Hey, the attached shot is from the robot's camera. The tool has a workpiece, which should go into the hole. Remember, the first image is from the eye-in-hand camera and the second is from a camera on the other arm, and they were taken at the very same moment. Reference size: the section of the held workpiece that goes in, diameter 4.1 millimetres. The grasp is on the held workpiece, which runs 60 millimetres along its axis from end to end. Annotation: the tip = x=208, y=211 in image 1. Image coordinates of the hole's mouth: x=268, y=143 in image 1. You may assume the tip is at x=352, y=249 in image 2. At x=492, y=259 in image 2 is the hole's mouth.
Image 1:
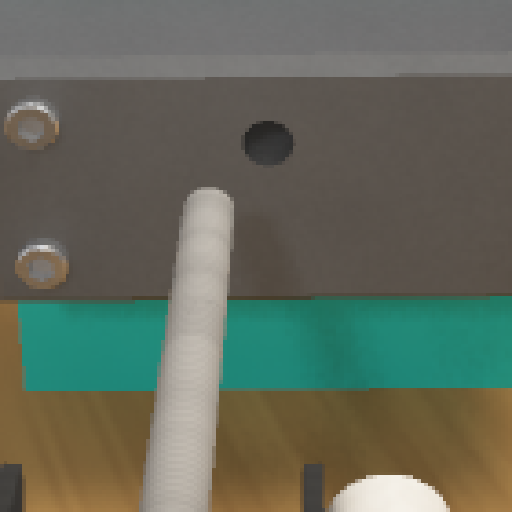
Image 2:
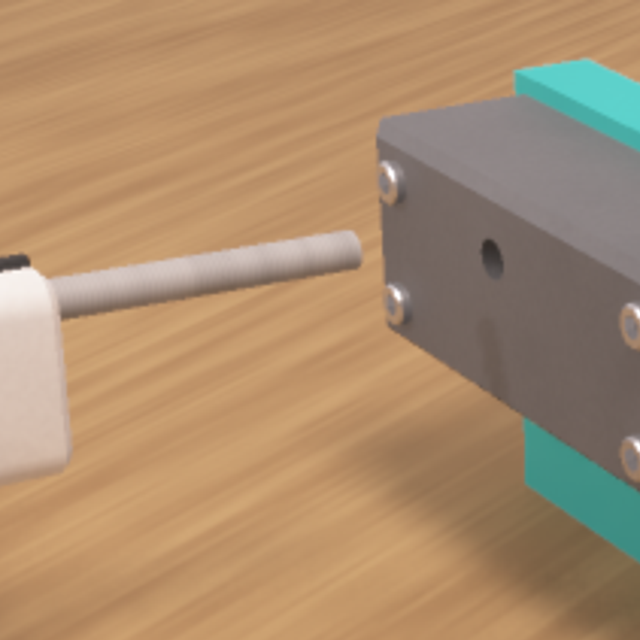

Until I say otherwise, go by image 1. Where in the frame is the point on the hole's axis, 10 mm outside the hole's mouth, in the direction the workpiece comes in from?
x=264, y=207

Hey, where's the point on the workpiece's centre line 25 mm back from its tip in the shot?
x=183, y=426

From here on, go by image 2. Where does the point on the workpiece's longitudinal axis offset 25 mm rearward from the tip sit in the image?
x=126, y=287

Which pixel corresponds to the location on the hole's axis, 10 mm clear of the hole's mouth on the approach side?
x=409, y=276

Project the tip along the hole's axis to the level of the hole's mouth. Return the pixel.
x=471, y=226

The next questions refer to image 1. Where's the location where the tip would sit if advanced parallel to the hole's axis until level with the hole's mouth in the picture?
x=220, y=120

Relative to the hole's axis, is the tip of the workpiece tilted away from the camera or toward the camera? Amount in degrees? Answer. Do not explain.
Away, 2°

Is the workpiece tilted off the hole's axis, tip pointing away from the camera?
Yes

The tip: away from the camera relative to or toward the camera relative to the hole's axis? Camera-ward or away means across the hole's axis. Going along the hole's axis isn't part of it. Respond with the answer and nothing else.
Toward

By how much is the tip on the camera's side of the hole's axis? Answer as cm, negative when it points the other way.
+0.19
